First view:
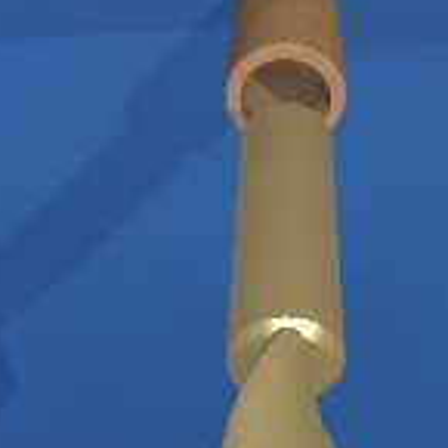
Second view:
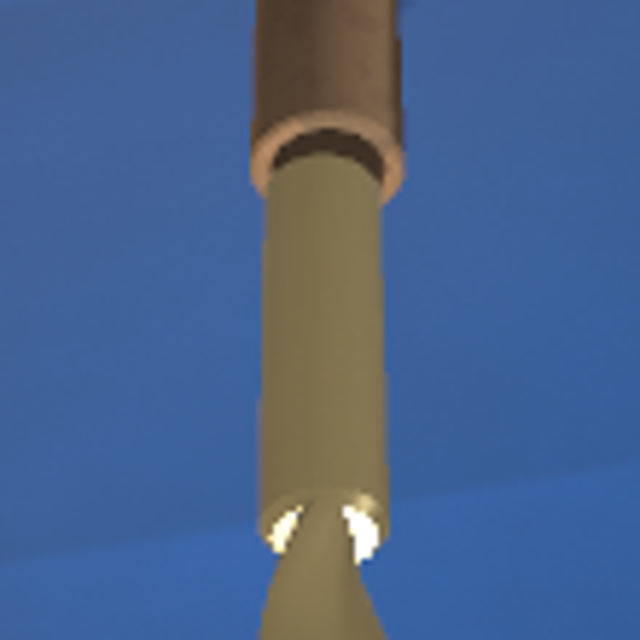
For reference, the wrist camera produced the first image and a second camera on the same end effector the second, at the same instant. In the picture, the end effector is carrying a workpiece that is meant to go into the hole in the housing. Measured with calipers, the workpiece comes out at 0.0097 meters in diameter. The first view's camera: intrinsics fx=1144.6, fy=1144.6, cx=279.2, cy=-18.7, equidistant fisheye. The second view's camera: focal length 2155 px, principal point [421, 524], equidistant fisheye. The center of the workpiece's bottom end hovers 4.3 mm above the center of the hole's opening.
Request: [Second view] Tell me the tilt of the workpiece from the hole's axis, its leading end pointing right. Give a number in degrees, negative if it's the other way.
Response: 0.0

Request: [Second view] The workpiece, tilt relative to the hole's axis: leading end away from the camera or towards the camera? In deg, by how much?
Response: 0.0 deg

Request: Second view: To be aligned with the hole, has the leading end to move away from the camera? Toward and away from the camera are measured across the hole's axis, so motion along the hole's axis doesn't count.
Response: Yes

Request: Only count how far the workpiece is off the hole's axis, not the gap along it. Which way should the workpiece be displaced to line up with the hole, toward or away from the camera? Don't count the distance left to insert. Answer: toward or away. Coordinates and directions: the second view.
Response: away
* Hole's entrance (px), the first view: [285, 99]
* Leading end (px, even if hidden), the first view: [286, 137]
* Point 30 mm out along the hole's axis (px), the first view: [284, 268]
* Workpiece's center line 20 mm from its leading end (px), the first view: [286, 249]
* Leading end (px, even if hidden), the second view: [322, 188]
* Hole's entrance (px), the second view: [327, 170]
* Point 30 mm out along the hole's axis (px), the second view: [330, 443]
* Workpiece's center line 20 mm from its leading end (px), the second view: [323, 368]
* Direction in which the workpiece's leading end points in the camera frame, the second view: [-0.03, -0.81, 0.59]
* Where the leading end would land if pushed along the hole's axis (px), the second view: [322, 152]
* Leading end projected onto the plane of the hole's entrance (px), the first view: [286, 116]
